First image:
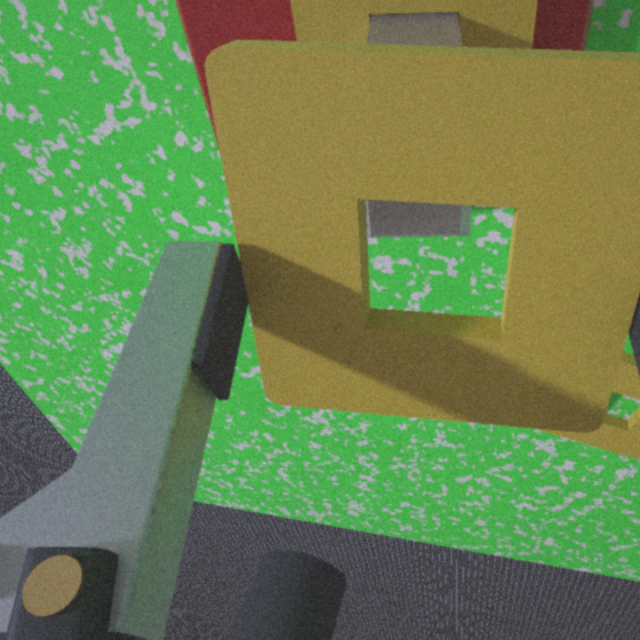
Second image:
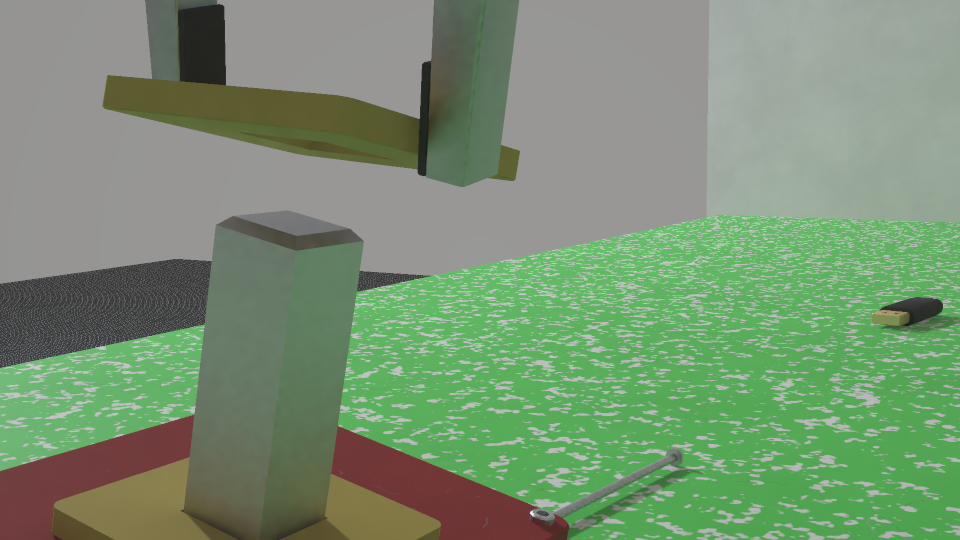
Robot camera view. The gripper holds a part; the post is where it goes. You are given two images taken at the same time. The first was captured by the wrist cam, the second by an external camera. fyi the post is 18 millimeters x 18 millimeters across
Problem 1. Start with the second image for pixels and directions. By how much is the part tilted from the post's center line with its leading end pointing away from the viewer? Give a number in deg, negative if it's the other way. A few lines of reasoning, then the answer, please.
If it were straight, the part would be seen about 82° from end-on
It's seen about 94° from end-on
Its rear end leans 94 - 82 = 12° away from the viewer, so its leading end points toward the viewer
=> -12
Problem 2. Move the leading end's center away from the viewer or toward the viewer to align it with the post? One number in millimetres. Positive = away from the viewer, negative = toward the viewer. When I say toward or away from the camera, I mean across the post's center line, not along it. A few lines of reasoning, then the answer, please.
The second image: leading end at (316,146), post at (292,222)
The first image: leading end at (437,254), post at (414,196)
Let g be the gap along the axis, d the offset away from the second image's camera, and s the offset to the right in the second image
s ≈ 2.4 mm
In the second image it looks 13.2 mm out along the axis: 0.98 g + 0.21 d = 13.2
In the first image it looks 7.5 mm out along the axis: 0.54 g - 0.64 d - 0.56 s = 7.5
Solving: g = 13.9 mm, d = -2.1 mm
=> 2.1
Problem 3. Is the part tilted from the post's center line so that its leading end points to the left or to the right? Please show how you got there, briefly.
Leading end at (316,146)
10 mm back along its center line: (326,87)
If it were straight, that would be at (324,86)
The difference has a component of 1.8 px to the right
At about 6.05 px/mm, that's 1.8 / 6.05 = 0.3 mm
Its rear end leans asin(0.3 / 10) = 2° that way, so its leading end points to the left
=> Left
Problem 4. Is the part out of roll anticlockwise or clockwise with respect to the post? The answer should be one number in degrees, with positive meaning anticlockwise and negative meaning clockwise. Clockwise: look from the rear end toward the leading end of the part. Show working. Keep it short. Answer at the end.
Across its leading end, its midline runs from (208,133) to (440,160)
Matched to the post, that would run from (205,132) to (443,161)
So it's rolled about 2° clockwise
=> -2
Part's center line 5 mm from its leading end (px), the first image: (434,272)
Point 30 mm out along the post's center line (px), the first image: (412,340)
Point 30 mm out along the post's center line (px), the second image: (314,47)
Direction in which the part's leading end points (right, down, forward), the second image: [-0.16, 0.99, 0.02]
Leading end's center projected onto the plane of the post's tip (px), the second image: (306,226)
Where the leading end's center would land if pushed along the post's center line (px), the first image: (435,196)
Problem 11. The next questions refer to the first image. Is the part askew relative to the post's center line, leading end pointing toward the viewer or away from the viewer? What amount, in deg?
Away, 10°
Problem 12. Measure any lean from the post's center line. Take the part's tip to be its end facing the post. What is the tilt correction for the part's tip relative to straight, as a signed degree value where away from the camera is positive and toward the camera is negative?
-10°
